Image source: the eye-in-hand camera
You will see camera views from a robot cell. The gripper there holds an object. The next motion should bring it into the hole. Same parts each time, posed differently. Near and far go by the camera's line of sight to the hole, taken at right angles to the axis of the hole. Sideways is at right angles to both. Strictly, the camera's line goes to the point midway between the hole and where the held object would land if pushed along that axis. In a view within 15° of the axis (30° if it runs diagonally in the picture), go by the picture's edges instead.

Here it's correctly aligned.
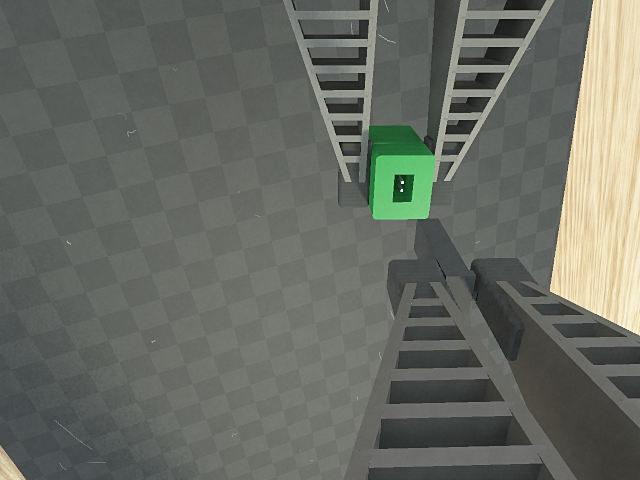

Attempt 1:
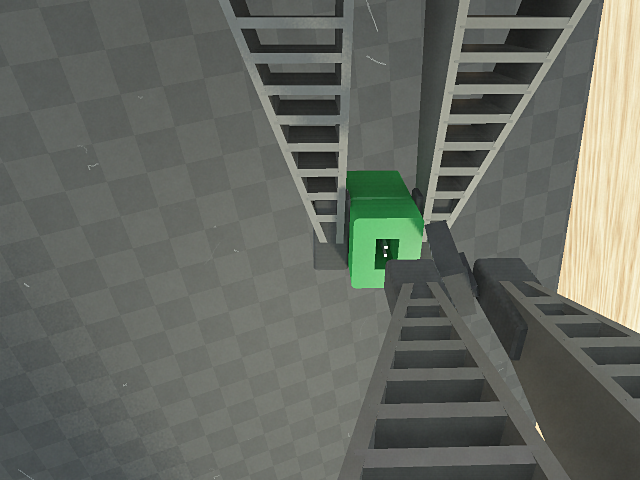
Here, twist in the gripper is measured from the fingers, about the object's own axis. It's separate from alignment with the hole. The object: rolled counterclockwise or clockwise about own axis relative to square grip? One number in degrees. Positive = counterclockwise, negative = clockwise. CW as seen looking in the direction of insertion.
+17.9

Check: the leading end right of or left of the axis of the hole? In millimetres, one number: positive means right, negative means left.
+13

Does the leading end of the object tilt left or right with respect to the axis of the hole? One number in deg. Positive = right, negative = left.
+5.2

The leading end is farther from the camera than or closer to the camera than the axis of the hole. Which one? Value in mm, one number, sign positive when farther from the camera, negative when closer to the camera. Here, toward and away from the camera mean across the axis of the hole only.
-1

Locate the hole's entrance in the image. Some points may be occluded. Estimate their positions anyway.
[386, 254]

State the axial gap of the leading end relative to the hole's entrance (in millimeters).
2 mm

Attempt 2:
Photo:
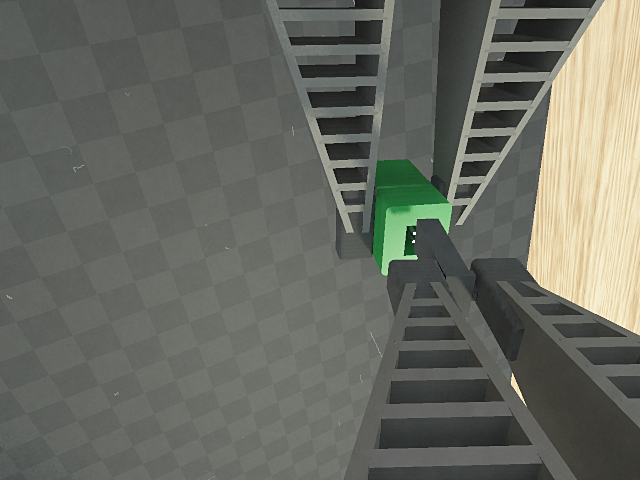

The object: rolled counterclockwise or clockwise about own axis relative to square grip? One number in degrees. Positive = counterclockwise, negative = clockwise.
0.0

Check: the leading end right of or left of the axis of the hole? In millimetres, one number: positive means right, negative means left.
+3

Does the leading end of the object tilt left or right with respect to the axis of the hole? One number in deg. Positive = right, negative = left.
+5.1

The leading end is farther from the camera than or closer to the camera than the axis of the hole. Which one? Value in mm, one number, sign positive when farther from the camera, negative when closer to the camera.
-5

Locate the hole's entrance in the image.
[415, 240]

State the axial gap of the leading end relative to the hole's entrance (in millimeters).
6 mm

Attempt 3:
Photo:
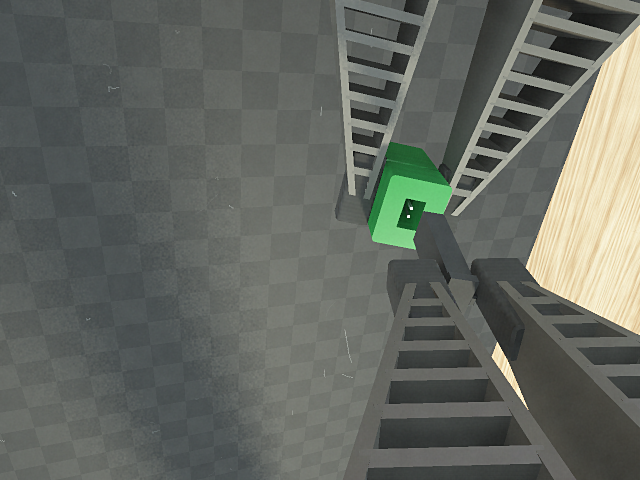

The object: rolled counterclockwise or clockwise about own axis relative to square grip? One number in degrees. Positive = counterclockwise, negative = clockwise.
-10.8

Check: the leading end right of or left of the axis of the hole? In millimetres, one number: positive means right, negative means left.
+2

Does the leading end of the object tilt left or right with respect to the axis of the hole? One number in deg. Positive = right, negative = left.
+3.4

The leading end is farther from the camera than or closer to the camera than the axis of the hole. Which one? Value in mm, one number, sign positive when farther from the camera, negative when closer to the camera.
-3

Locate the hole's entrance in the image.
[411, 214]

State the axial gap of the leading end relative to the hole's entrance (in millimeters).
15 mm
